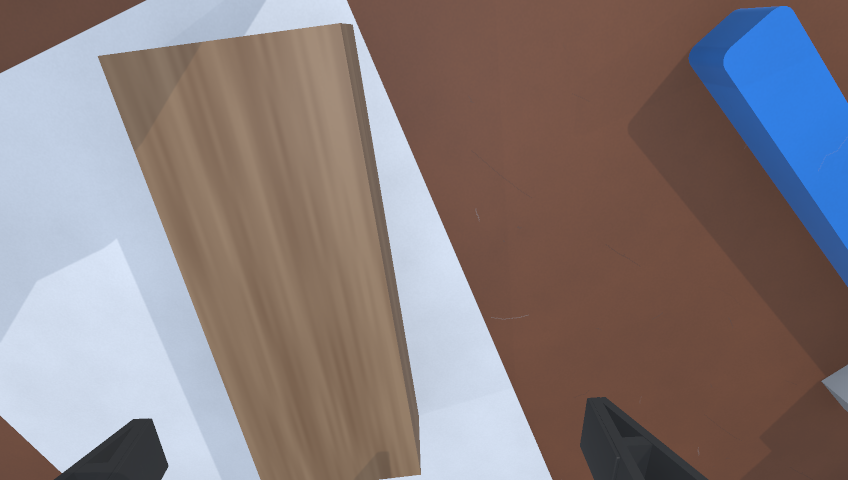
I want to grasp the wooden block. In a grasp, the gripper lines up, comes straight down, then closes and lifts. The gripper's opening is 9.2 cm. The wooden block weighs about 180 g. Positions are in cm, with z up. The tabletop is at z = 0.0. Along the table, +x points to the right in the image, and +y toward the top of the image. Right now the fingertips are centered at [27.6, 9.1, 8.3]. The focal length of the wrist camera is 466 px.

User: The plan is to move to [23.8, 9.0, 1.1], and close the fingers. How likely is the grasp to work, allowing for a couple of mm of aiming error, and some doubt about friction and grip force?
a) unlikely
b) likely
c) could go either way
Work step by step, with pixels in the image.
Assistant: Open fingertips: [148, 285] and [407, 274]
Their height above the table: 1.1 cm
Way in: clear.
The fingers overlap it by 2.0 cm from their tips.
Width at the pads: 6.2 cm
Once gripped, the pads press on it about 5° from head-on.
Weight: about 180 g
Center of mass: [304, 286], 0.2 cm horizontally from the middle of where it's gripped
The pads can hold that.
Answer: b

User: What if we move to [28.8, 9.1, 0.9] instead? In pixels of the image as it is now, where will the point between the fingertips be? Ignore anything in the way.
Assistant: [417, 271]

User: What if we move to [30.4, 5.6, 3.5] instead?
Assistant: [468, 395]

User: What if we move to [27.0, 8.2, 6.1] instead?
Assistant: [358, 394]
